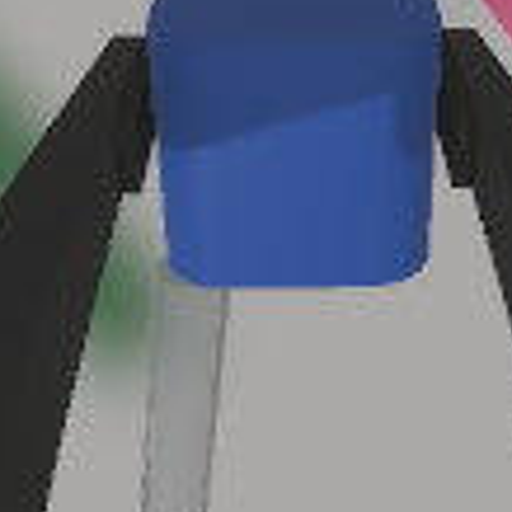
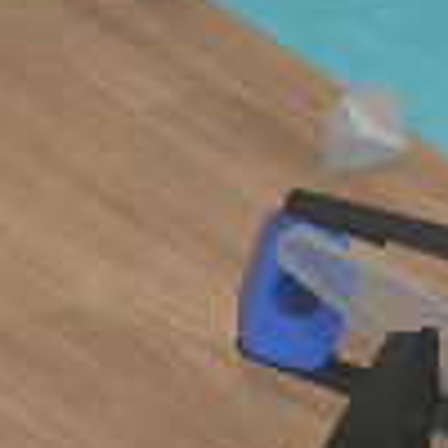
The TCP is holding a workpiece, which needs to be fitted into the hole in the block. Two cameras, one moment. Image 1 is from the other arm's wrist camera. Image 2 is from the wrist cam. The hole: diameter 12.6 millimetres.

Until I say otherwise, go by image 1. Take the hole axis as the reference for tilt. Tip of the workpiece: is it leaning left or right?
Right.

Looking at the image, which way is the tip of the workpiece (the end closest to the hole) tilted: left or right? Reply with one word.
right

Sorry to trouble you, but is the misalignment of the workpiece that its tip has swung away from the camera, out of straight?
Yes

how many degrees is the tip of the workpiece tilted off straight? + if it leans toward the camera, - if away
-7°

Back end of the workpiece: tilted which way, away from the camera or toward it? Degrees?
Toward the camera, 7°

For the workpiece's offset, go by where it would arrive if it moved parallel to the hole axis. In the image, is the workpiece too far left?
Yes

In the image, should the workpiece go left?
No

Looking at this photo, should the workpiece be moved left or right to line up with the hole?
It should be moved right.

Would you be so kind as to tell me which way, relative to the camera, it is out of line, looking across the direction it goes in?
Away from the camera

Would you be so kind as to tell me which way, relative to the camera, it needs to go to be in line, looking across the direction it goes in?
Toward the camera

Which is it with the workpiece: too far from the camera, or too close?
Too far from the camera, 5.6 mm.
